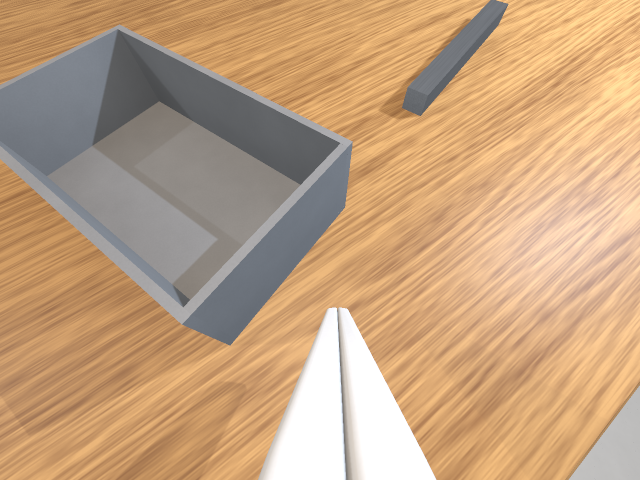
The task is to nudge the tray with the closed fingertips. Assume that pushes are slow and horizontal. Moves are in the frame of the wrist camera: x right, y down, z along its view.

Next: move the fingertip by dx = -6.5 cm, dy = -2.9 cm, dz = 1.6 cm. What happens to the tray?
It slides, and turns clockwise by about 10° (seen from above).

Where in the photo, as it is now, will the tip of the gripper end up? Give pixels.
(190, 239)

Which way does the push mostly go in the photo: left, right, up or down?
left
